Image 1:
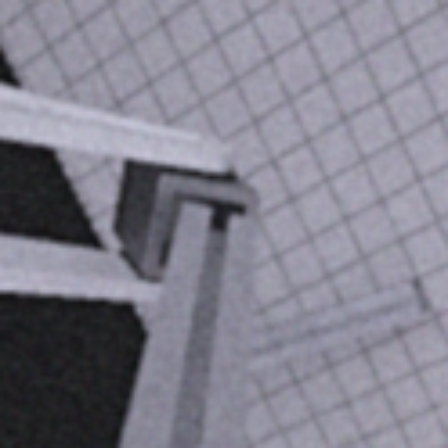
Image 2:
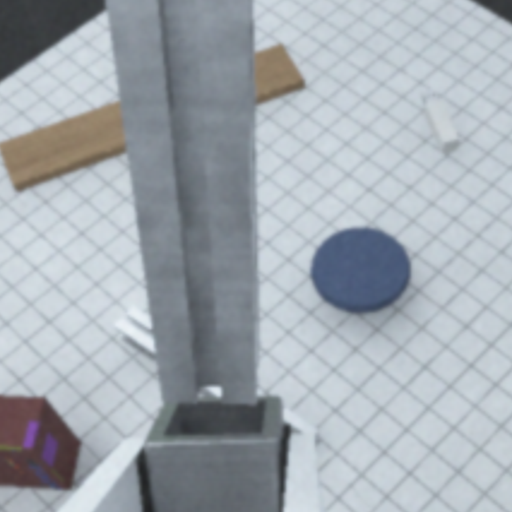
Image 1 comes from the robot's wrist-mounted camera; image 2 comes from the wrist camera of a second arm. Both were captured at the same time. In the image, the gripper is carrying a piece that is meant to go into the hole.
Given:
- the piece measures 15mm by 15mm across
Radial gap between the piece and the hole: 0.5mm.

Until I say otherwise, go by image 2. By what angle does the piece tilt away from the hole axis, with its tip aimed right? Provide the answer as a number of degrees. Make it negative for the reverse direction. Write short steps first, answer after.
Tip at (213, 374)
50 mm back along its center line: (188, 41)
If it were straight, that would be at (184, 27)
The difference has a component of 2.9 px right
At about 7.84 px/mm, that's 2.9 / 7.84 = 0.4 mm
Its rear end leans asin(0.4 / 50) = 0° that way
Final answer: 0
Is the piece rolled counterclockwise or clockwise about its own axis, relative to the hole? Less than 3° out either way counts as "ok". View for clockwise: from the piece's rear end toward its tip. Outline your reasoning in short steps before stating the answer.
Across its tip, its midline runs from (168, 373) to (258, 375)
Matched to the hole, that would run from (168, 373) to (258, 375)
So it's rolled about 0°
Final answer: ok
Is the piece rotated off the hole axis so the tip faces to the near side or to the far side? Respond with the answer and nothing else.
Far side
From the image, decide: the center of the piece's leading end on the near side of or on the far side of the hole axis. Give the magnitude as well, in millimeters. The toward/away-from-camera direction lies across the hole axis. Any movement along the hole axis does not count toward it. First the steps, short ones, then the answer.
Image 2: tip at (213, 374), hole at (217, 417)
Image 1: tip at (212, 247), hole at (202, 235)
Let g be the gap along the axis, d the offset away from image 2's camera, and s the offset to the right in image 2
s ≈ -0.1 mm
In image 2 it looks 7.1 mm out along the axis: 0.94 g + 0.35 d = 7.1
In image 1 it looks -0.1 mm across the axis (right is positive): 0.69 d - 0.72 s = -0.1
Solving: g = 7.6 mm, d = -0.2 mm
Final answer: Near side, 0.2 mm
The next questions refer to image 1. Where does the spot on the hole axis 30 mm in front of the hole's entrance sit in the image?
(249, 287)
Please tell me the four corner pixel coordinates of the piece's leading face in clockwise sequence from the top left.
(184, 201), (258, 221), (240, 291), (168, 272)
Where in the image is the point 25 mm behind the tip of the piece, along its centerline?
(205, 289)
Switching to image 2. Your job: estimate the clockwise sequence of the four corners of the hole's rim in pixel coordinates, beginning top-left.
(178, 402), (266, 400), (261, 433), (162, 436)
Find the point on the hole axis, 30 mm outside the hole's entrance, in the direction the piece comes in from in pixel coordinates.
(202, 235)
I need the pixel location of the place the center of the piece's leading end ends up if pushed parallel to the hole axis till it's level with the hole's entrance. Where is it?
(216, 417)
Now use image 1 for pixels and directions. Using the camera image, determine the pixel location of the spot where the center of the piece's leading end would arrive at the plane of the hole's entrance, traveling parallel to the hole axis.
(201, 234)
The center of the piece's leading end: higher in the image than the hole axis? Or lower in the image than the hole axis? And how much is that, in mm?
Higher, 0.1 mm
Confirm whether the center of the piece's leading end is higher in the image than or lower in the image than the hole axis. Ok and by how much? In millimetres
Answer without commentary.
Higher, 0.1 mm
